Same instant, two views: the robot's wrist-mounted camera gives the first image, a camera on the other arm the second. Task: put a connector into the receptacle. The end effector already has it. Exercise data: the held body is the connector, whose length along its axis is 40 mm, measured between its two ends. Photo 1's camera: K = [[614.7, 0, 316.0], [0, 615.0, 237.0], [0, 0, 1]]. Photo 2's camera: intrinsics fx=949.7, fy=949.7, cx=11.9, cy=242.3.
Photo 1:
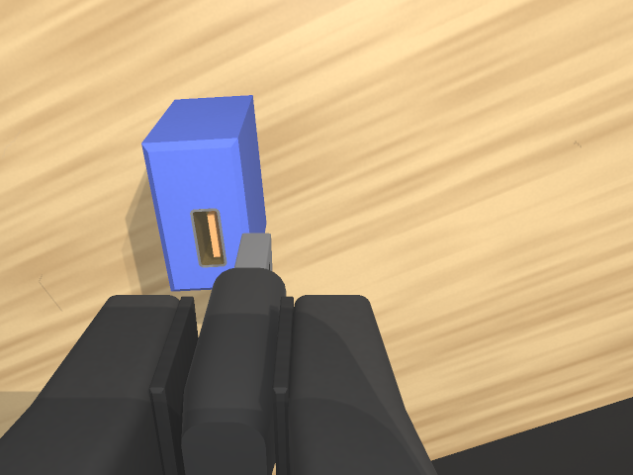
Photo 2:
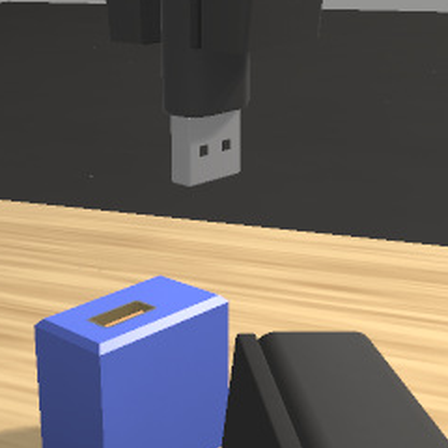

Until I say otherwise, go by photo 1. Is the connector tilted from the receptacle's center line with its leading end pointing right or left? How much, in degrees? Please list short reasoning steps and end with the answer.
Leading end at (258, 266)
30 mm back along its center line: (236, 399)
If it were straight, that would be at (236, 398)
The difference has a component of 0.2 px right
At about 8.7 px/mm, that's 0.2 / 8.7 = 0.0 mm
Its back end leans asin(0.0 / 30) = 0° that way
Answer: 0 degrees
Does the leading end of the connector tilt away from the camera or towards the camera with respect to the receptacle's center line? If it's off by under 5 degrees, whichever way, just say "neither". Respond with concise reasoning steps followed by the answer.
Leading end at (258, 266)
30 mm back along its center line: (236, 399)
If it were straight, that would be at (236, 398)
The difference has a component of 0.4 px away from the camera
At about 6.65 px/mm, that's 0.4 / 6.65 = 0.1 mm
Its back end leans asin(0.1 / 30) = 0° that way
Answer: neither
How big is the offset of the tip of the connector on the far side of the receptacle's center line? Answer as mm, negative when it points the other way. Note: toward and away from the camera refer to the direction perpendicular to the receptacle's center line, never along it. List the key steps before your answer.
Photo 1: leading end at (258, 266), receptacle at (208, 238)
Photo 2: leading end at (206, 177), receptacle at (122, 313)
Let g be the gap along the axis, d the offset away from photo 1's camera, and s the offset to the right in photo 1
s ≈ 9.6 mm
In photo 1 it looks 1.8 mm out along the axis: 0.49 g + 0.87 d - 0.07 s = 1.8
In photo 2 it looks 23.0 mm out along the axis: 0.92 g - 0.16 d - 0.36 s = 23.0
Solving: g = 26.6 mm, d = -12.2 mm
Answer: -12.2
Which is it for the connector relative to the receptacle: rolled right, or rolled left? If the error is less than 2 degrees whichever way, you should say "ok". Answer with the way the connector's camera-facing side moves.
right
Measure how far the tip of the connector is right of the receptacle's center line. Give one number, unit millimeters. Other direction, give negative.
9.6
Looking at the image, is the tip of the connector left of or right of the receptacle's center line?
right
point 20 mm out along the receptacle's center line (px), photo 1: (191, 292)
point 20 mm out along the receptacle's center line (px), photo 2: (118, 212)
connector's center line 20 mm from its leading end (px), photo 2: (205, 61)
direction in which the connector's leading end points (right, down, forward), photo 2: [0.07, 0.94, 0.32]
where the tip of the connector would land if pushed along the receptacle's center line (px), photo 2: (206, 320)
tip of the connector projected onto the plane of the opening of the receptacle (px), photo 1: (269, 196)
